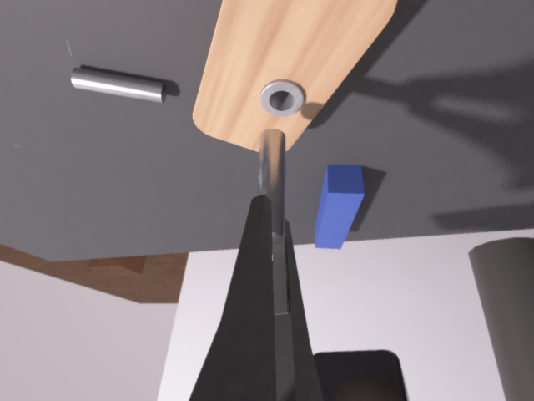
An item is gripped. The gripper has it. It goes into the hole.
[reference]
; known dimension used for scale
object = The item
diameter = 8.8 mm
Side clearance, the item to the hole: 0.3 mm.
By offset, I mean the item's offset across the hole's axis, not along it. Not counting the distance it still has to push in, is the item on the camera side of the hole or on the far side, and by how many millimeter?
On the far side, 2.5 mm.

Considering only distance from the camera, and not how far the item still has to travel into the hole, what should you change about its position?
Move it closer to the camera

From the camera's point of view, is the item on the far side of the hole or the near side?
The far side

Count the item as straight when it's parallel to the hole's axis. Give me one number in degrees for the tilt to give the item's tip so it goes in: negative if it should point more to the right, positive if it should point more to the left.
-2°

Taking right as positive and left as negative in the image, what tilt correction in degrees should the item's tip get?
2°

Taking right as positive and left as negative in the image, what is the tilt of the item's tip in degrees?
-2°

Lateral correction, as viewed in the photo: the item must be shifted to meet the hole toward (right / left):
Right

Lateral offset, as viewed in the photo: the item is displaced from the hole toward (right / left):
Left
